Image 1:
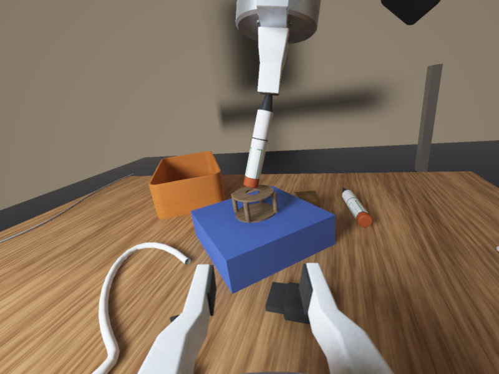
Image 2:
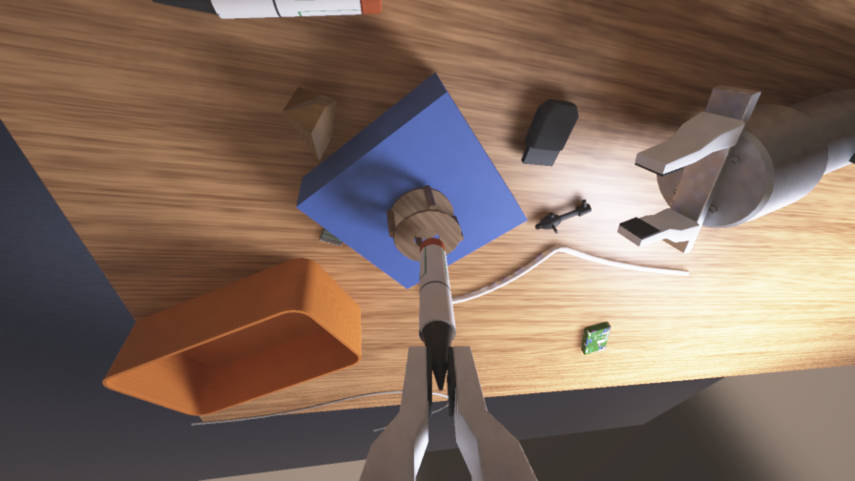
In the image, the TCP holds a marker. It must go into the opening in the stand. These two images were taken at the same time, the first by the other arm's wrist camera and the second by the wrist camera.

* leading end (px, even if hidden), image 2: [432, 247]
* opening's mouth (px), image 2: [426, 238]
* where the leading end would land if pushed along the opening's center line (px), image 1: [251, 192]
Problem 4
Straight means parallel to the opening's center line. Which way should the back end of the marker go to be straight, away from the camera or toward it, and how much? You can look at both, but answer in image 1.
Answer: Toward the camera, 5 degrees.
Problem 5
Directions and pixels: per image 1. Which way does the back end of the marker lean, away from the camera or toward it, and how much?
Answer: Away from the camera, 5 degrees.
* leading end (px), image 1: [250, 186]
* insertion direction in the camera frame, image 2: [-0.16, -0.68, 0.72]
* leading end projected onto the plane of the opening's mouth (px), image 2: [430, 240]
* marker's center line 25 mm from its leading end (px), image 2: [433, 269]
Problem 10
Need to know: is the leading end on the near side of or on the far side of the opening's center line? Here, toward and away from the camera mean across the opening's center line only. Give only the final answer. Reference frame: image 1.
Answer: near side
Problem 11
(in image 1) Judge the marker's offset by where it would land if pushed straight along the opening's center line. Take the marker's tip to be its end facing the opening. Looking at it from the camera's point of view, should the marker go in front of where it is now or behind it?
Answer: behind
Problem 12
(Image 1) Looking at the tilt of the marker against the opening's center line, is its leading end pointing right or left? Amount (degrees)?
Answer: 18° left
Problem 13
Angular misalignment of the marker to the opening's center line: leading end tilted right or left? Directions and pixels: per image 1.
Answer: left
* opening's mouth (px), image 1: [253, 191]
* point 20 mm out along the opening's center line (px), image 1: [250, 173]
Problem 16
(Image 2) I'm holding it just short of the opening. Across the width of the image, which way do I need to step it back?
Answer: To the left.
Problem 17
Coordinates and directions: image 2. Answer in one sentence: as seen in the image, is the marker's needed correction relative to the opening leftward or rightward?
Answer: Its needed correction is leftward.
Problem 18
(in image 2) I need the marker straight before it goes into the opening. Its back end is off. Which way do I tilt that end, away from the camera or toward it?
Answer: Away from the camera.
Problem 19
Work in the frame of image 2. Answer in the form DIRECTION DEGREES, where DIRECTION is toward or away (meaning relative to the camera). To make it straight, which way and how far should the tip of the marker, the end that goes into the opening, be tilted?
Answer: toward 18
